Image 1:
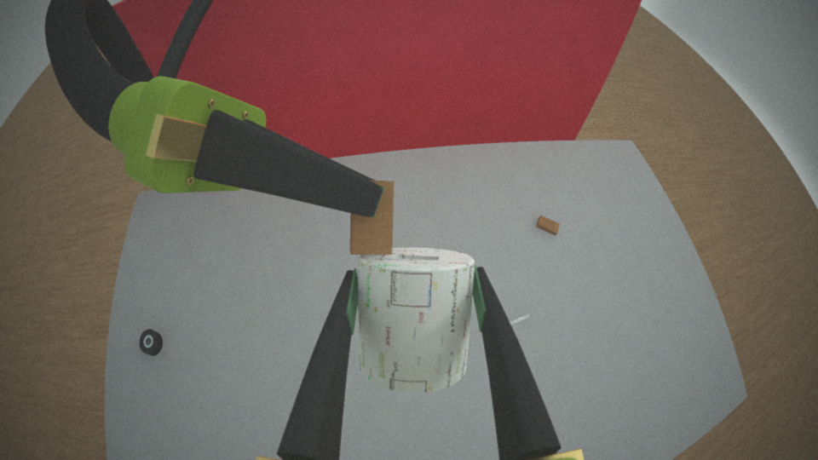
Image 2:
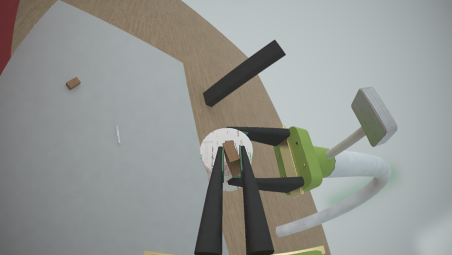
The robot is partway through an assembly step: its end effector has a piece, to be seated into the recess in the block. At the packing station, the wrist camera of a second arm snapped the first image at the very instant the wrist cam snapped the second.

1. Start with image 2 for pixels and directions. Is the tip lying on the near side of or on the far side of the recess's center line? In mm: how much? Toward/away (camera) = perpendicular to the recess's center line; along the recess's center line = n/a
Near side, 22.3 mm
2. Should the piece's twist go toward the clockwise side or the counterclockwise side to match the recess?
clockwise
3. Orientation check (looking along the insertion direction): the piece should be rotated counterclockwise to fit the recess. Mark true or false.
False
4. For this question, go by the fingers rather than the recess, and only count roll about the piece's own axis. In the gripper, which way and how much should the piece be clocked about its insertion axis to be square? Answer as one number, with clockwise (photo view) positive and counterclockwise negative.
20°
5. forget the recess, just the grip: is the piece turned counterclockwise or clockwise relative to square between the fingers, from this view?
counterclockwise
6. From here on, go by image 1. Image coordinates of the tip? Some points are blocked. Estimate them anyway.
(370, 253)
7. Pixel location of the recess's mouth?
(417, 257)
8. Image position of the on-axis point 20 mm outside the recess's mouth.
(418, 216)
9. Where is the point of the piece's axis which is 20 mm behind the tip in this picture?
(371, 211)
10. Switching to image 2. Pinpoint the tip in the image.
(233, 167)
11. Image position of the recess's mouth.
(229, 148)
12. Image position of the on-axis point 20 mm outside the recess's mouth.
(228, 138)
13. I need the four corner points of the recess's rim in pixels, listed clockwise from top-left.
(224, 140), (233, 140), (234, 157), (224, 157)
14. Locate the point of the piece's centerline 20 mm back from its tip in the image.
(231, 158)
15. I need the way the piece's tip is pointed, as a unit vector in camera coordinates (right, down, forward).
[0.09, 0.58, 0.81]
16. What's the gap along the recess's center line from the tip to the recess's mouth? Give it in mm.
1.5 mm
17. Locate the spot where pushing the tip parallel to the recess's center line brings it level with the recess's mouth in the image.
(233, 167)
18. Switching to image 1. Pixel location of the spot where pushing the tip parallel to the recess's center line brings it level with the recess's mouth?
(370, 256)
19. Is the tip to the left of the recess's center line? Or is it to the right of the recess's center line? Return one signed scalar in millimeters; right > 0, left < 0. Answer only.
-22.4
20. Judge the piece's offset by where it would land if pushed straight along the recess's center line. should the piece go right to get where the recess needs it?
yes
